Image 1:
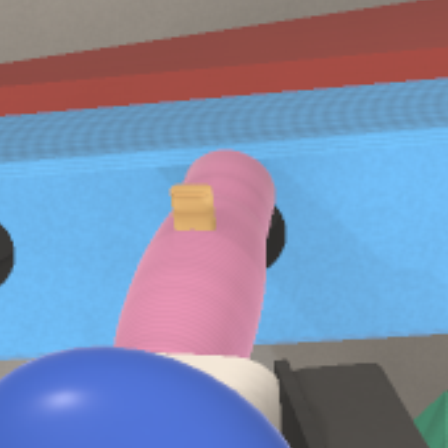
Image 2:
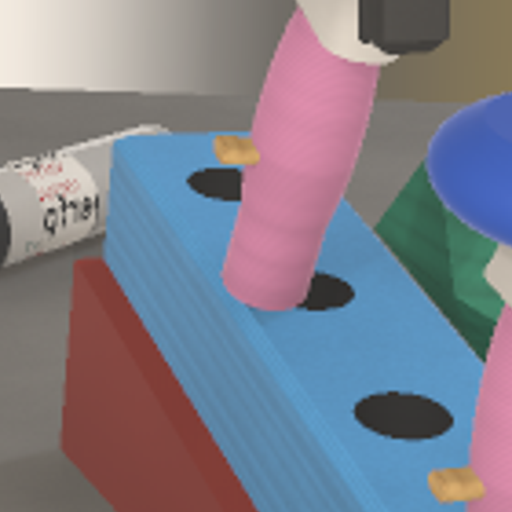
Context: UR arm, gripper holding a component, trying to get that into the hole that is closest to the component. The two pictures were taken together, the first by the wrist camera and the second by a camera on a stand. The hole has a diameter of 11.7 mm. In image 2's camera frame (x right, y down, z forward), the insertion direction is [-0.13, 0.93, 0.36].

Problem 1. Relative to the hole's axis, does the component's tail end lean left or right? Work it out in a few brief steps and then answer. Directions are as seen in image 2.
Tip at (263, 285)
30 mm back along its center line: (321, 84)
If it were straight, that would be at (286, 63)
The difference has a component of 37.1 px right
At about 8.29 px/mm, that's 37.1 / 8.29 = 4.5 mm
Its tail end leans asin(4.5 / 30) = 9° that way, so its tip points left
=> right

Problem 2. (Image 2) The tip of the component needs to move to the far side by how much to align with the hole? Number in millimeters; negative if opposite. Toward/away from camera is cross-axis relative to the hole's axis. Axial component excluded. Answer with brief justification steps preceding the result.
Image 2: tip at (263, 285), hole at (308, 290)
Image 1: tip at (230, 189), hole at (238, 233)
Let g be the gap along the axis, d the offset away from image 2's camera, and s the offset to the right in image 2
s ≈ -5.7 mm
In image 2 it looks -0.1 mm out along the axis: 0.91 g + 0.42 d = -0.1
In image 1 it looks -0.5 mm across the axis (right is positive): 0.94 d - 0.35 s = -0.5
Solving: g = 1.1 mm, d = -2.7 mm
=> +2.7

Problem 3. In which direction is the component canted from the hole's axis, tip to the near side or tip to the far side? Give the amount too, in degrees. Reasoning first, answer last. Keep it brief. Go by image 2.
If it were straight, the component would be seen about 65° from end-on
It's seen about 57° from end-on
Its tail end leans 65 - 57 = 8° to the near side, so its tip points to the far side
=> far side, 8°
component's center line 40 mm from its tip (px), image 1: (163, 400)
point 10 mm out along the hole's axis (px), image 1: (241, 270)
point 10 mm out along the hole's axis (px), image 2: (316, 218)
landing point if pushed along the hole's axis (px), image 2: (262, 294)
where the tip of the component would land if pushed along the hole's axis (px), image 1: (229, 185)

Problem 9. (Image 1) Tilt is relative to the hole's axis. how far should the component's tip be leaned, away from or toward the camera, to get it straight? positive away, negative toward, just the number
+5°

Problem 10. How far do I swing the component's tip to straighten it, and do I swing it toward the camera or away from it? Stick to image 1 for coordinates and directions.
5°, away from the camera
